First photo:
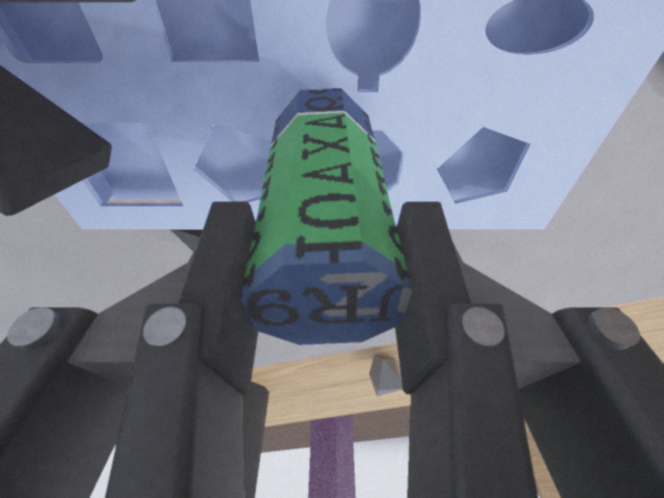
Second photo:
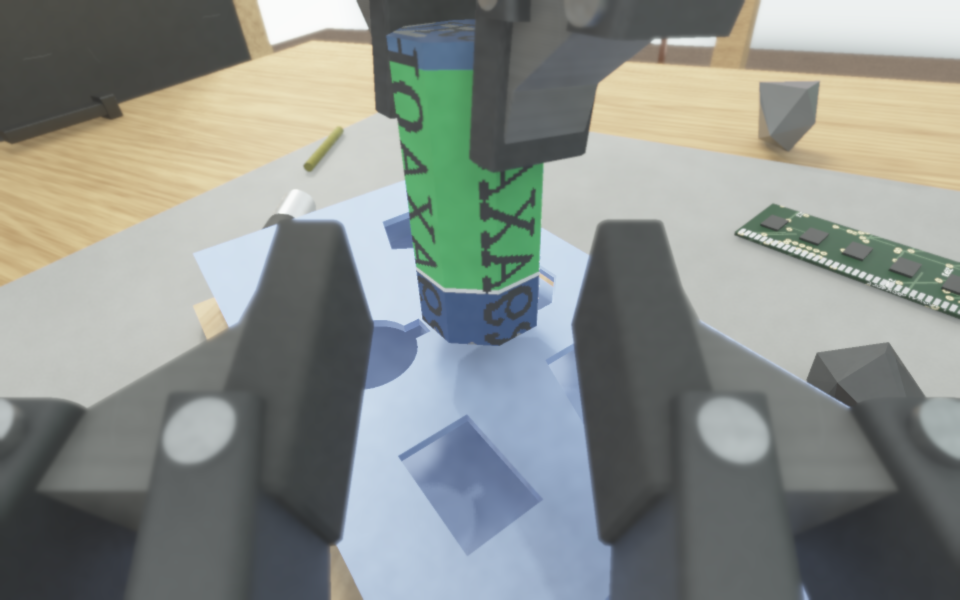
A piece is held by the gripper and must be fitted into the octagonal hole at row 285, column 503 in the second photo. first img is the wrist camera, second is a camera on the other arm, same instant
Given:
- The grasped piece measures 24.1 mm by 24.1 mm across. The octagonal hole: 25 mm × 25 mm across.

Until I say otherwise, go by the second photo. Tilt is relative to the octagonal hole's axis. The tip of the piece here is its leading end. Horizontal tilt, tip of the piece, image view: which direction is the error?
Left
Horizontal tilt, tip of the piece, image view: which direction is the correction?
Right
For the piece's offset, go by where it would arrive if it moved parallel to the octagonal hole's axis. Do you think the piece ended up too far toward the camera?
Yes
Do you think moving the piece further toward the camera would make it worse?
Yes
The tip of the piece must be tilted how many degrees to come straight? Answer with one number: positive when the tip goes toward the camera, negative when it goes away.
-3.4°
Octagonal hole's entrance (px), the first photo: (361, 169)
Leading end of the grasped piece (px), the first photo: (323, 136)
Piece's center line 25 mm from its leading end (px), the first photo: (324, 194)
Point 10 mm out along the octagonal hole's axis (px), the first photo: (363, 186)
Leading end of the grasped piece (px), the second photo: (481, 308)
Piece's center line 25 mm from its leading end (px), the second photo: (477, 201)
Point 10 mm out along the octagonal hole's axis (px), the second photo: (502, 252)
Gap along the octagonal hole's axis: 7.9 mm
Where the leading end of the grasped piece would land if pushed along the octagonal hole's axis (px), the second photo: (483, 335)
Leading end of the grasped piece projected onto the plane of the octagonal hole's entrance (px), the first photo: (323, 123)
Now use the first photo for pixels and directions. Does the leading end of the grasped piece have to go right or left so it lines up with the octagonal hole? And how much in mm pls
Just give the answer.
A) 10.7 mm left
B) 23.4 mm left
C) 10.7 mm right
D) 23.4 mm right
C
